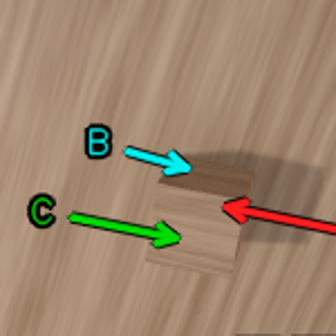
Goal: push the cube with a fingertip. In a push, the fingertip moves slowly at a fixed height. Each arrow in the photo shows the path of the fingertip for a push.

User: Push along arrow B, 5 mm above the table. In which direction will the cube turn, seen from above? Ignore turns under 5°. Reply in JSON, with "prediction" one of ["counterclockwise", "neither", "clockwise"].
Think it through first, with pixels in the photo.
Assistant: The push goes from (128, 151) to (186, 167).
In the photo, it goes mostly right.
The center of mass is at (202, 214). Projected to the push's height, it's at (207, 204).
The push's line passes above the center of mass.
Pushing right, above the center of mass, turns it clockwise.
Answer: {"prediction": "clockwise"}
